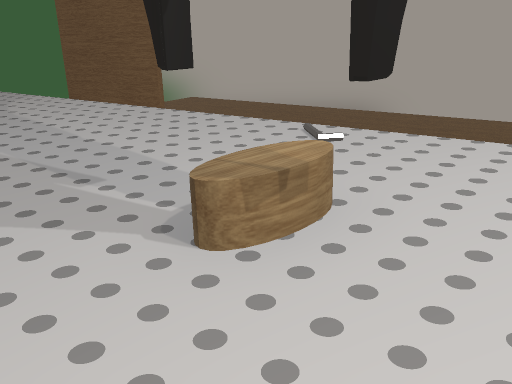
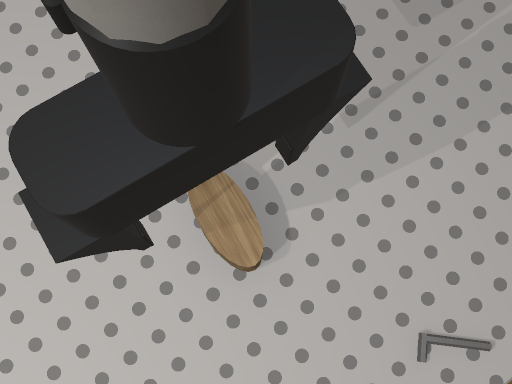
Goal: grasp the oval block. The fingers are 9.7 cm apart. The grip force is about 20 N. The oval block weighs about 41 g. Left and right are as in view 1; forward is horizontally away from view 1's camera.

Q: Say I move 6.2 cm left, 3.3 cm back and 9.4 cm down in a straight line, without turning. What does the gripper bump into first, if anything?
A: The table
